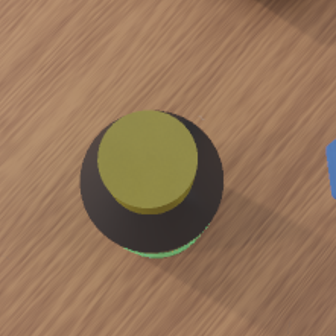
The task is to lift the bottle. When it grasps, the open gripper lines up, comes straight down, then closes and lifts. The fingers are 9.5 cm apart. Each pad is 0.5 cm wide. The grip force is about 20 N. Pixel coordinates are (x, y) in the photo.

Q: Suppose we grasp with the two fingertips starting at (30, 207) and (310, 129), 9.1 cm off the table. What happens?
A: It's held firmly, and lifts cleanly.
